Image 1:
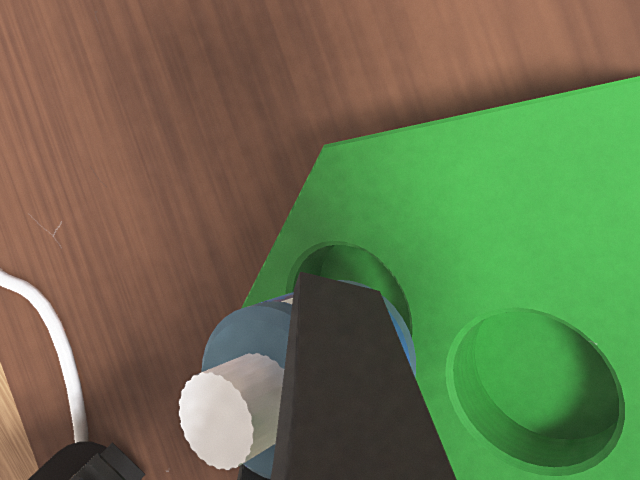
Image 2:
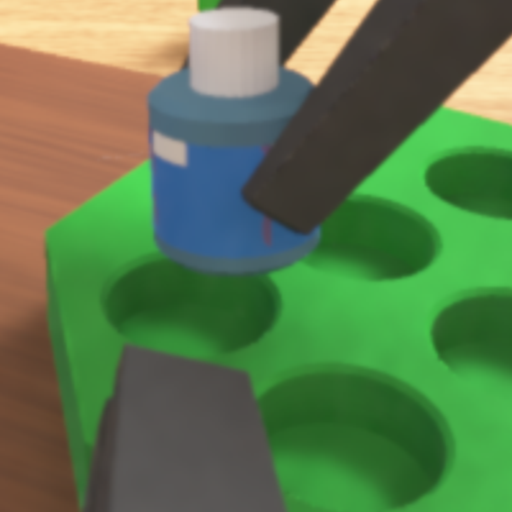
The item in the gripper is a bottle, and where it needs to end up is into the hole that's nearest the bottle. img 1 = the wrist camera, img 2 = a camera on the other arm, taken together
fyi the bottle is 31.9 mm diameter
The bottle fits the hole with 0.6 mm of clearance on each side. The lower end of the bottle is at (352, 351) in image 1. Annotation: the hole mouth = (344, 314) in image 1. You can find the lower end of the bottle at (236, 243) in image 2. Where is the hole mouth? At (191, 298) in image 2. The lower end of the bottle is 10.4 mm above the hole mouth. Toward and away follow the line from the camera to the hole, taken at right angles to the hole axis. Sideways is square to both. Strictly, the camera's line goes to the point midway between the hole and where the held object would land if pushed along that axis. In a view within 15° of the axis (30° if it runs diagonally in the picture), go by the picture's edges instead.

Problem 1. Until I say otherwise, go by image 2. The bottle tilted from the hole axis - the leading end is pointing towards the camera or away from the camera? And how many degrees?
towards, 7 degrees

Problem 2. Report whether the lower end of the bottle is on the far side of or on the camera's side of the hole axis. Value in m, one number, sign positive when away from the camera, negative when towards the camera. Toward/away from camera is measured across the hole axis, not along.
0.0043

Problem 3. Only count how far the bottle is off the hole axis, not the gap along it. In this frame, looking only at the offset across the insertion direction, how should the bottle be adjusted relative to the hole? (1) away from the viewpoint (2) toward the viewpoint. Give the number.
2

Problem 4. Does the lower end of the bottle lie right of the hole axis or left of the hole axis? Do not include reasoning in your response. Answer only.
right

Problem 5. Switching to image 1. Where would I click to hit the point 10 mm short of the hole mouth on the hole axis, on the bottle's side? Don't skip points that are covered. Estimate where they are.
(320, 328)

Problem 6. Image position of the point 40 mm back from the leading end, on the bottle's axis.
(232, 412)

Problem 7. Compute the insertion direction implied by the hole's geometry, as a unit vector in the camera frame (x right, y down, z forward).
[0.59, -0.22, 0.78]

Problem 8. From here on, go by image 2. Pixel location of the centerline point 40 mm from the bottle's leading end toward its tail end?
(233, 42)

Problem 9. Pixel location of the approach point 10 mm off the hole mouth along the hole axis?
(193, 255)

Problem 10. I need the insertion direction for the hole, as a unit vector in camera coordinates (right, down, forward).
[-0.02, 0.87, 0.48]

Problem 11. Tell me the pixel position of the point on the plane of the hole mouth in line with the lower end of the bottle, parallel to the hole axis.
(233, 287)

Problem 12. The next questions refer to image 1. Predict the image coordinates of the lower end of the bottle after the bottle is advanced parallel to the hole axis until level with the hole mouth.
(376, 334)

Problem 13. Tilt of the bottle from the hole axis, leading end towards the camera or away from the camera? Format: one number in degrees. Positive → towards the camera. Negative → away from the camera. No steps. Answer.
-7

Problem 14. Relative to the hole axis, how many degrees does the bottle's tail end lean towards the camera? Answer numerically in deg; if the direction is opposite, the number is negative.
7
